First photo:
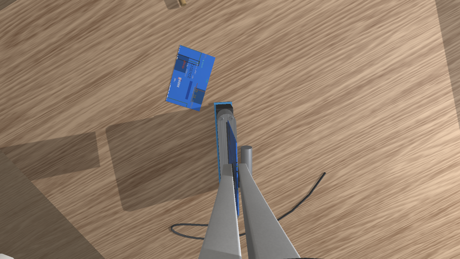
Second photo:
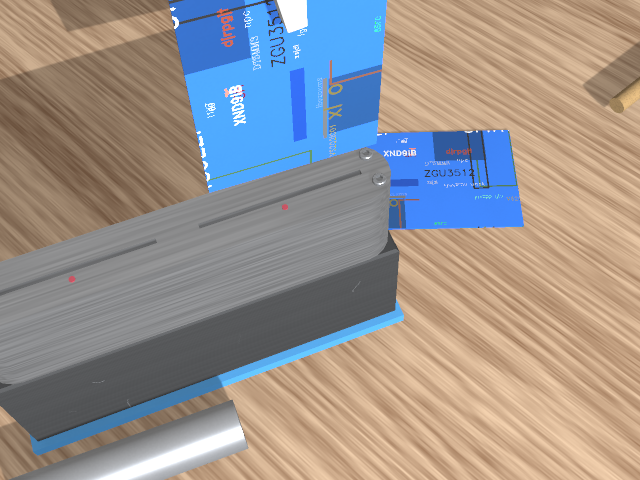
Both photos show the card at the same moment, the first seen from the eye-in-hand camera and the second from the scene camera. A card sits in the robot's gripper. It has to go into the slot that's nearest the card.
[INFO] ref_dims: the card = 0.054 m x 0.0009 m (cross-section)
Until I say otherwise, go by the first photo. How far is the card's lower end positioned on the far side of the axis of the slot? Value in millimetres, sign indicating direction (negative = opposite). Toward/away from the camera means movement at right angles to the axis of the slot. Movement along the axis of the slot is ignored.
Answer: -5.3
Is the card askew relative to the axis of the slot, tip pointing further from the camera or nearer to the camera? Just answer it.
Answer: further
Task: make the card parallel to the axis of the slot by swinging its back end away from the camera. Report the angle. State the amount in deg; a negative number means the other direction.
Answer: 2.1
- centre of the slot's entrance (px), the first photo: [227, 144]
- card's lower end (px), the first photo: [228, 144]
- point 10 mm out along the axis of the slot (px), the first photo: [228, 147]
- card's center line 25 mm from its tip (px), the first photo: [230, 151]
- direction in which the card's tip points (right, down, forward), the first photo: [-0.07, -0.22, 0.97]
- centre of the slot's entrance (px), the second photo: [281, 198]
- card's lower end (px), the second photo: [294, 167]
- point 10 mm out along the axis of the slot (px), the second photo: [278, 180]
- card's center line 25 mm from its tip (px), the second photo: [290, 112]
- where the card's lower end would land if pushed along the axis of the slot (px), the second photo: [297, 193]
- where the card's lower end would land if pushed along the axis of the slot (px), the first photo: [227, 140]
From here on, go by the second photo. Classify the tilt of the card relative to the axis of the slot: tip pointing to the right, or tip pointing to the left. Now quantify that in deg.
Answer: 2.0 deg left
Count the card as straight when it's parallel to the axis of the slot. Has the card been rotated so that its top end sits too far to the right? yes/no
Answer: yes
